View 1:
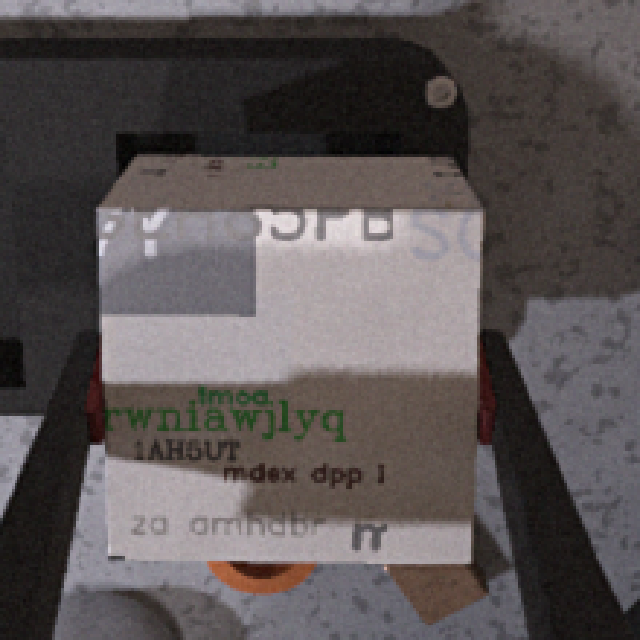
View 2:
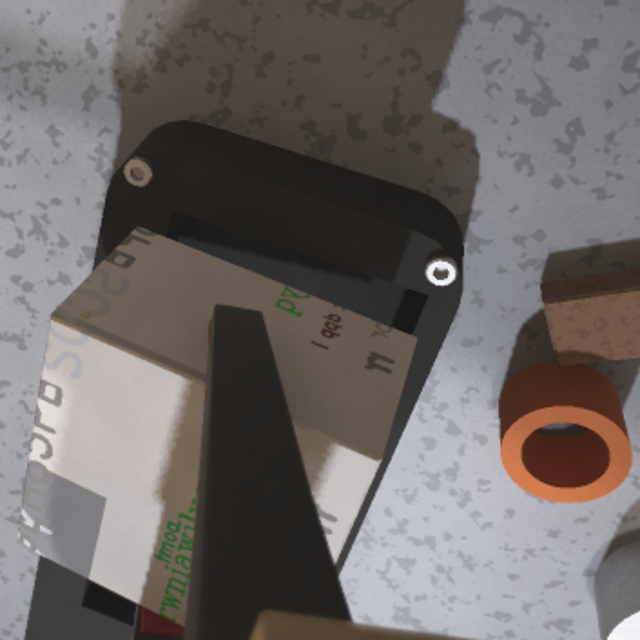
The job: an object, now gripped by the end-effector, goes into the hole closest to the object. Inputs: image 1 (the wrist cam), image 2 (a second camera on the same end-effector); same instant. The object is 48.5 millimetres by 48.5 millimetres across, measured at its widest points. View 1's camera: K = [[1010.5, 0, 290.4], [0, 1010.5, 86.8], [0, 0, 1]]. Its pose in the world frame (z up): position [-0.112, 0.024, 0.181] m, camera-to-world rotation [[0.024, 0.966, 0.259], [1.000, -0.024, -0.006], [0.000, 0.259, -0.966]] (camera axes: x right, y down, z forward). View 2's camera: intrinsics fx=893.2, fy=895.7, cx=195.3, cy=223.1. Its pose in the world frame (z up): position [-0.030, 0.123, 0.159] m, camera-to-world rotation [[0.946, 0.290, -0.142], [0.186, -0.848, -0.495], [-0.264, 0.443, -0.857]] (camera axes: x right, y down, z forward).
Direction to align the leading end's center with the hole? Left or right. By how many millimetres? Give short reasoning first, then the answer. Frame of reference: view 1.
Leading end at (293,306), hole at (260,265)
Gap along the axis ≈ 19.7 mm
Pushed straight in, it lands at (293,254)
Its miss has a component of 32.2 px right
Scale that way ≈ 5.65 px/mm
Offset = 32.2 / 5.65 = 5.7 mm
So: Left, 5.7 mm
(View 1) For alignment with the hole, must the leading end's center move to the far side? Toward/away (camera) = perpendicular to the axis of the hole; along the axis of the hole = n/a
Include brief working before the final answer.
View 1: leading end at (293,306), hole at (260,265)
View 2: leading end at (238,390), hole at (264,355)
Let g be the gap along the axis, d the offset away from view 1's camera, and s the offset to the right in view 1
s ≈ 5.7 mm
In view 1 it looks 6.0 mm out along the axis: 0.42 g + 0.91 d - 0.03 s = 6.0
In view 2 it looks 7.2 mm out along the axis: 0.6 g + 0.01 d - 0.8 s = 7.2
Solving: g = 19.6 mm, d = -2.3 mm
So: Yes
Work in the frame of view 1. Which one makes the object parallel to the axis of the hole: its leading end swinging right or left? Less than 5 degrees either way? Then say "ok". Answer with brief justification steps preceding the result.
Leading end at (293,306)
20 mm back along its center line: (291,360)
If it were straight, that would be at (294,373)
The difference has a component of 3.2 px left
At about 7.22 px/mm, that's 3.2 / 7.22 = 0.4 mm
Its tail end leans asin(0.4 / 20) = 1° that way, so its leading end points right
So: ok
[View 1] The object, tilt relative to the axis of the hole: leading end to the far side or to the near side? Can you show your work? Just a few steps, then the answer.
Leading end at (293,306)
20 mm back along its center line: (291,360)
If it were straight, that would be at (294,373)
The difference has a component of 13.2 px to the near side
At about 6.46 px/mm, that's 13.2 / 6.46 = 2.0 mm
Its tail end leans asin(2.0 / 20) = 6° that way, so its leading end points to the far side
So: Far side
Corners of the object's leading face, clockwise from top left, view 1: (136,155), (451,157), (443,450), (143,447)
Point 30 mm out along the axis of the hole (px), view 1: (254,352)
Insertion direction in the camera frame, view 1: [0.00, -0.26, 0.97]
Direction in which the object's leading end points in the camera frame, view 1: [0.02, -0.16, 0.99]
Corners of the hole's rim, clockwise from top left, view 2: (171,210), (429,295), (348,486), (126,405)
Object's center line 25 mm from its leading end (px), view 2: (185,485)
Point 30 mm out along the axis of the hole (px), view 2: (229,457)
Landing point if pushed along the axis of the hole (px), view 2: (261,328)
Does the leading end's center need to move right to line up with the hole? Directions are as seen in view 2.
Yes
